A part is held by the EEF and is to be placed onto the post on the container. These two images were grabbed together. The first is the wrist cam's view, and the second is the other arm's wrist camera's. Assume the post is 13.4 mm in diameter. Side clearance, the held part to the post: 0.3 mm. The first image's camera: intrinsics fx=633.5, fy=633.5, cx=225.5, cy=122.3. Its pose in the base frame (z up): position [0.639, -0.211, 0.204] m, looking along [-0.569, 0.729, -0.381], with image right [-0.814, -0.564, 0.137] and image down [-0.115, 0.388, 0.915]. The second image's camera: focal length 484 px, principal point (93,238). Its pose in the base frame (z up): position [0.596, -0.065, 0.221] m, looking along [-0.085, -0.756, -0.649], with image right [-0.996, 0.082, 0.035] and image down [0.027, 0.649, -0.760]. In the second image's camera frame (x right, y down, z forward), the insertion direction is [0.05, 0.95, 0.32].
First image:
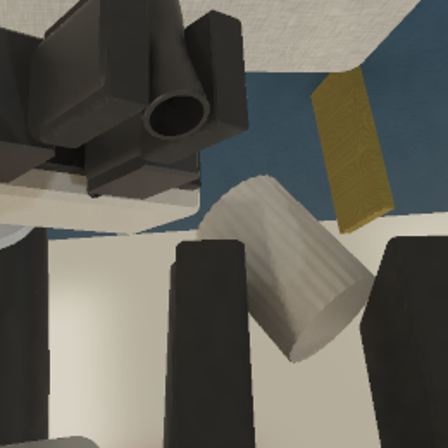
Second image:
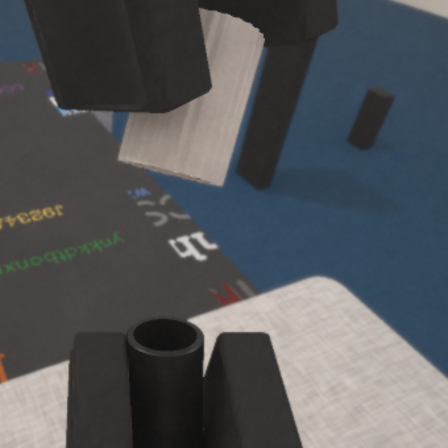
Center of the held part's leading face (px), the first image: (237,216)
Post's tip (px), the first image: (177,116)
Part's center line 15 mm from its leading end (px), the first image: (298,281)
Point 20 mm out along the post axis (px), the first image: (205,195)
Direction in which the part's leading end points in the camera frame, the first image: [-0.61, -0.58, 0.53]
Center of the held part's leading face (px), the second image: (169,172)
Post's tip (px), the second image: (164,334)
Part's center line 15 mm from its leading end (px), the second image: (194,80)
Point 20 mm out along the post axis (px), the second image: (164,223)
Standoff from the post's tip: 27.4 mm
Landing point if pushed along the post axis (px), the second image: (169,322)
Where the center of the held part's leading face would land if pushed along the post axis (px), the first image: (193,103)
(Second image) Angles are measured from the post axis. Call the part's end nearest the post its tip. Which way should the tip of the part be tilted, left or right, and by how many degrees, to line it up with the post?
Right, 15 degrees
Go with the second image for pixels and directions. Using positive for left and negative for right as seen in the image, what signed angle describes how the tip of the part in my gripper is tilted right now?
15°
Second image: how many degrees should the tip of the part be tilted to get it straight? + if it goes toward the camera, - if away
-14°
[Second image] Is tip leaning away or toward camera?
toward
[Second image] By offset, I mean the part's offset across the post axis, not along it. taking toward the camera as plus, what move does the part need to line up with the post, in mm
+4.1 mm
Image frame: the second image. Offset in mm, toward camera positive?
-4.1 mm
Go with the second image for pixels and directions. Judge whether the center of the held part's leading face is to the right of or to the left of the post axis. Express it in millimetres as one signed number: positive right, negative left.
0.8
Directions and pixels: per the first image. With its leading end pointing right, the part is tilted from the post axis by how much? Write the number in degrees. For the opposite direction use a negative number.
-20
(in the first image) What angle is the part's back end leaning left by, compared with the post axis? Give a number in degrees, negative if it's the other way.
-20
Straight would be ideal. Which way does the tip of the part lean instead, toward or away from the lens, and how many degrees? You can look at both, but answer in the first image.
Toward the lens, 5°
